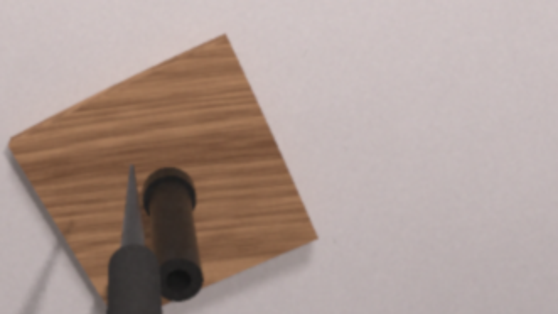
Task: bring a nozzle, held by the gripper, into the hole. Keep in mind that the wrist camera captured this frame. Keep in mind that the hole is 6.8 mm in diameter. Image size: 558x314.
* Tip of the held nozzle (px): (132, 166)
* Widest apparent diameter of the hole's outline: 25 px
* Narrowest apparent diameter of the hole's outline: 22 px
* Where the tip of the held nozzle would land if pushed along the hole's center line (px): (132, 166)
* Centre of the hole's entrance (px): (178, 280)
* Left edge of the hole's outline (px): (166, 281)
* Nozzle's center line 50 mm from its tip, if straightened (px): (133, 257)
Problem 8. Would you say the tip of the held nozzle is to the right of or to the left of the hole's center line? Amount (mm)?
Left, 9.9 mm
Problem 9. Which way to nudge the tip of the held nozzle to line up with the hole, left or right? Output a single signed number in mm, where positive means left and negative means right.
-9.9
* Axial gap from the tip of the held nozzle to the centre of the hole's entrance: 0.1 mm
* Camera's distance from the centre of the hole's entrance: 23.2 cm
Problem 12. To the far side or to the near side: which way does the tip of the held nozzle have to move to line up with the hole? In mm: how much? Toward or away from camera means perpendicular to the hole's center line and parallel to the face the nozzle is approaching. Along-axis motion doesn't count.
Far side, 33.9 mm
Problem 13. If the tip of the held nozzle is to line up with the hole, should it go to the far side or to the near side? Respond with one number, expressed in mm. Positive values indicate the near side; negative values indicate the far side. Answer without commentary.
-33.9
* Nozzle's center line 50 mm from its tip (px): (133, 257)
